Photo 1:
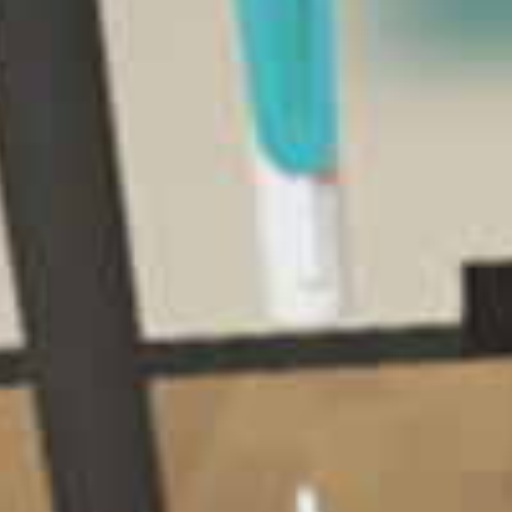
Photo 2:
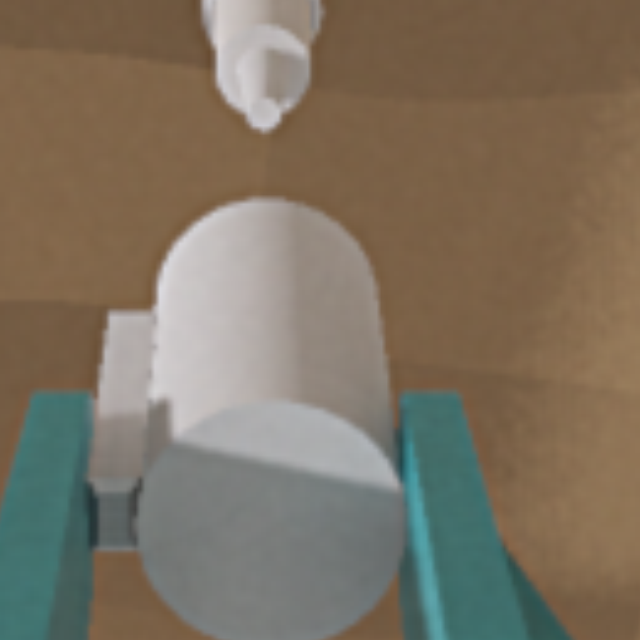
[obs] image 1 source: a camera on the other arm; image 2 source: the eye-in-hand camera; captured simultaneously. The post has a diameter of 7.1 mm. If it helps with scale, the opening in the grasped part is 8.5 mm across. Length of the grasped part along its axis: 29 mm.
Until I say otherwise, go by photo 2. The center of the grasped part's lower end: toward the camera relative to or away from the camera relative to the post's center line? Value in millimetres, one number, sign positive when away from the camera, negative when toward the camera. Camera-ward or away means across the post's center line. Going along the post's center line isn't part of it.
3
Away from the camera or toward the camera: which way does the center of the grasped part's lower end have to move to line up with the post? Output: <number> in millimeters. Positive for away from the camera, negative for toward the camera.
-3
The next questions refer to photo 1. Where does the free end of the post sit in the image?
(306, 491)
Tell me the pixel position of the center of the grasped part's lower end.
(309, 313)
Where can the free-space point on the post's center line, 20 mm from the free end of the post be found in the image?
(293, 363)
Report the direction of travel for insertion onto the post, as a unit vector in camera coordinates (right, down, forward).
[0.05, 0.93, 0.37]
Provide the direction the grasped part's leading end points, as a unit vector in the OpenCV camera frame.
[0.05, 0.93, 0.37]
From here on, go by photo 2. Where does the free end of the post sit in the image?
(264, 113)
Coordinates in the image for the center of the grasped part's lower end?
(266, 302)
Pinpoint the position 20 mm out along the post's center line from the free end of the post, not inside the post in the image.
(265, 211)
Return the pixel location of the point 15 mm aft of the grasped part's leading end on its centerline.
(269, 406)
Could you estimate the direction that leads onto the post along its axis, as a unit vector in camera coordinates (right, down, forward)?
[0.00, -0.29, 0.96]
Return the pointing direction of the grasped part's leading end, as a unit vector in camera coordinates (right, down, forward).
[-0.01, -0.29, 0.96]
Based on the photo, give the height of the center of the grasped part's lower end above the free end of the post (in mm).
27
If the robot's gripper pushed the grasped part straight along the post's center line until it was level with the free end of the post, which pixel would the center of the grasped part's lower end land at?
(264, 157)
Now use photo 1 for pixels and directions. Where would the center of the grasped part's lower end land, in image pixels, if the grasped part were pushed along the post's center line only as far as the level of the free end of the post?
(325, 489)
